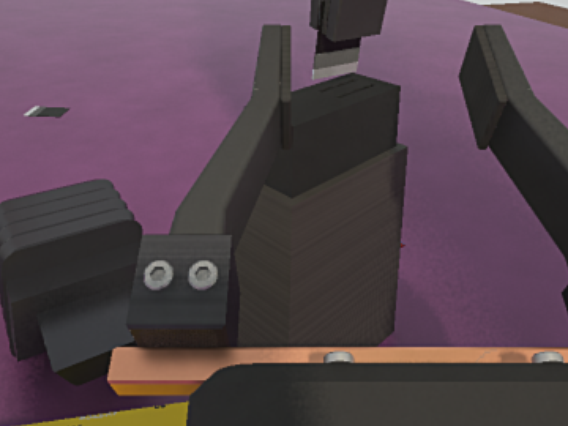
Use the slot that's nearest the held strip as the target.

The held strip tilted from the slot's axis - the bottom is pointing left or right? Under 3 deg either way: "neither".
Left
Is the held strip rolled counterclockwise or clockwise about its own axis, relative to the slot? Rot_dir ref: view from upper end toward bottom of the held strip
Clockwise
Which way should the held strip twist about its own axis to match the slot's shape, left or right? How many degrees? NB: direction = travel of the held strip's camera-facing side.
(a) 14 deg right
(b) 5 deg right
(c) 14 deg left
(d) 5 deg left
a
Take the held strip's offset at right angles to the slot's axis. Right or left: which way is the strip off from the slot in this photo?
It's off to the left.
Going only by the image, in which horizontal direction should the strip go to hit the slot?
Rightward
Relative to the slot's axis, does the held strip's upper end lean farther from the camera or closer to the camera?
Closer
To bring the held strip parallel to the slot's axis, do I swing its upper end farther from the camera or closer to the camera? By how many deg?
Farther, 8 deg
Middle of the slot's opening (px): (338, 85)
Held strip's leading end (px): (334, 75)
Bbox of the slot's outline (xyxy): [318, 79, 357, 92]
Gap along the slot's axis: 3.6 mm
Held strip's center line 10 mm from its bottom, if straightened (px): (335, 48)
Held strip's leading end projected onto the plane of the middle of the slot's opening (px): (334, 84)
